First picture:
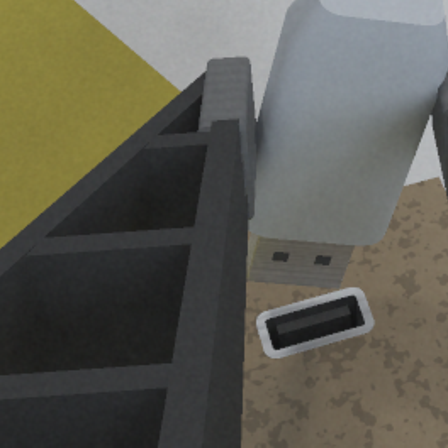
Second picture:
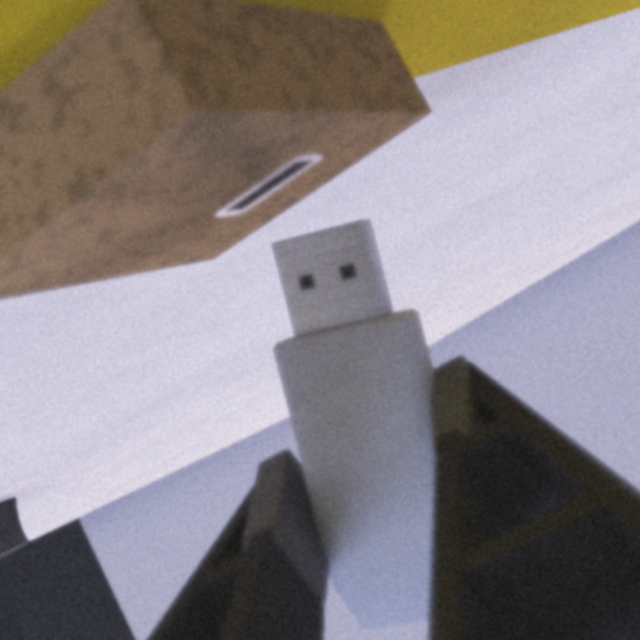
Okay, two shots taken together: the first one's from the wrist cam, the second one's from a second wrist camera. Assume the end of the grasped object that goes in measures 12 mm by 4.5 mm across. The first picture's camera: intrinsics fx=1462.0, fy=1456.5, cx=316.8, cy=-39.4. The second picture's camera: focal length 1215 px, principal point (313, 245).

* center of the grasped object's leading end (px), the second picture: (320, 230)
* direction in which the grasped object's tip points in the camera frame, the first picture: [-0.21, 0.74, 0.64]
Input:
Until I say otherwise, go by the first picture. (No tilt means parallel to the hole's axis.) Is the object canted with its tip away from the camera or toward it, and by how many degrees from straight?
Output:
Tip toward the camera, 3°
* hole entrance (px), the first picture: (314, 322)
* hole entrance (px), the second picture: (268, 185)
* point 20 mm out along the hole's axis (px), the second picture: (345, 330)
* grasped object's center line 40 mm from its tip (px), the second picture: (400, 548)
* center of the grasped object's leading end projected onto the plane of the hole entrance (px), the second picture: (292, 177)
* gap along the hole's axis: 7 mm
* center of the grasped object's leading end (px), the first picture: (291, 271)
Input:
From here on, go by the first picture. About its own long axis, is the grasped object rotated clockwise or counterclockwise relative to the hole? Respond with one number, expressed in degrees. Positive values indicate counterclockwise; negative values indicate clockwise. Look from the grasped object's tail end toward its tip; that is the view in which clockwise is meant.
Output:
-13
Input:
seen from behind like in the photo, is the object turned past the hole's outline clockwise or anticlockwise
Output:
clockwise
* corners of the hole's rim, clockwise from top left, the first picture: (264, 319), (355, 294), (366, 324), (273, 351)
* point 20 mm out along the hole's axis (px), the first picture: (305, 234)
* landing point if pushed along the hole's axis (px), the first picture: (295, 302)
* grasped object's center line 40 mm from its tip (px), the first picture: (364, 49)
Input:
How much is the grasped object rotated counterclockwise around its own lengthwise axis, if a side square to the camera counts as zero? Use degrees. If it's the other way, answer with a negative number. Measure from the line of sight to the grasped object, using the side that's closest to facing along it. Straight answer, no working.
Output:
17
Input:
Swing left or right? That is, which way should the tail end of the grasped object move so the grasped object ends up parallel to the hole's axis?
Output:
left
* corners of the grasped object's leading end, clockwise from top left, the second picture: (270, 243), (362, 218), (371, 218), (281, 241)
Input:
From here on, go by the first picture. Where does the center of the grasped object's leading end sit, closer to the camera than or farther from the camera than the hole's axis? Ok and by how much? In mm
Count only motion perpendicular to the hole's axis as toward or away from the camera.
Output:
farther, 3 mm
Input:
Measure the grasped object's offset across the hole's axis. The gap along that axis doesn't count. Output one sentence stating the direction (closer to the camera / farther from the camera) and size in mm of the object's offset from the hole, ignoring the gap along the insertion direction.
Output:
The object is 3 mm farther from the camera.
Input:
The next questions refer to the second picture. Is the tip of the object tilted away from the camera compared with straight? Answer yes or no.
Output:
no
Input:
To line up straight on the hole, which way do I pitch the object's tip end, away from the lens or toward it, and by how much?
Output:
Away from the lens, 8°
